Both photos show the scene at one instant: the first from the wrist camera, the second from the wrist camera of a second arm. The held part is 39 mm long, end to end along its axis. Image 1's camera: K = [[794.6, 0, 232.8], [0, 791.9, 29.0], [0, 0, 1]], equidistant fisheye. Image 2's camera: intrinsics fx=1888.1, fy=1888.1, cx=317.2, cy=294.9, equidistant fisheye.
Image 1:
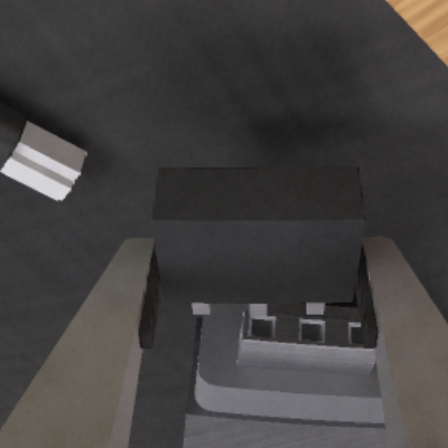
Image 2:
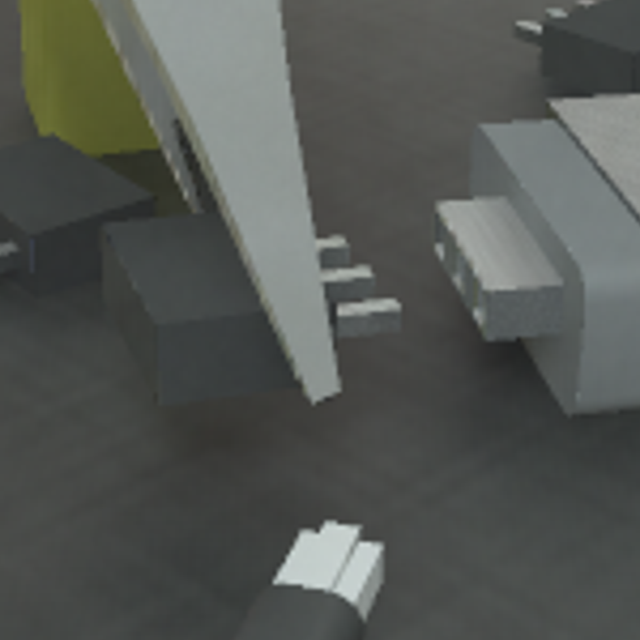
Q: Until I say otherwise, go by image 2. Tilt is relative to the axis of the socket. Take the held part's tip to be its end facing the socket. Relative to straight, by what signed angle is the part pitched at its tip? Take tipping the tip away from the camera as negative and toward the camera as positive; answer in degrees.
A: -6°
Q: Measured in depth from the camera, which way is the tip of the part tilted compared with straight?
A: Away from the camera
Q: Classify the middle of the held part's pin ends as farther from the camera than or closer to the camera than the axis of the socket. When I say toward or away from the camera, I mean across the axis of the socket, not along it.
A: Closer
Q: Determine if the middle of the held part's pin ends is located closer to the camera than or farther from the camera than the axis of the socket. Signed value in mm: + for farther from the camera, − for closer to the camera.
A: -16.3
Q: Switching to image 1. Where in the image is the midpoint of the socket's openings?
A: (312, 330)
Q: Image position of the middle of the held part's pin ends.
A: (258, 308)
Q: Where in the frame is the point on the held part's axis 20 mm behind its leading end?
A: (258, 254)
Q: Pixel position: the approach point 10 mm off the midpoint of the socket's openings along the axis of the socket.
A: (319, 308)
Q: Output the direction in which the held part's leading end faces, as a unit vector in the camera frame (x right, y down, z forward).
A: [0.02, 0.79, 0.61]
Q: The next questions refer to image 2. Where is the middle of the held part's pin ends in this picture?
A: (370, 281)
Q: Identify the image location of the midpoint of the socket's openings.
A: (458, 269)
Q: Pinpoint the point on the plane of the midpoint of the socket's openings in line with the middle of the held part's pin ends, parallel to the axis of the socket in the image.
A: (485, 271)
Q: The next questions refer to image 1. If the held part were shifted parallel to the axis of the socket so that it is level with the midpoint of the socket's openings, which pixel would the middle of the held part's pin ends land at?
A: (249, 350)
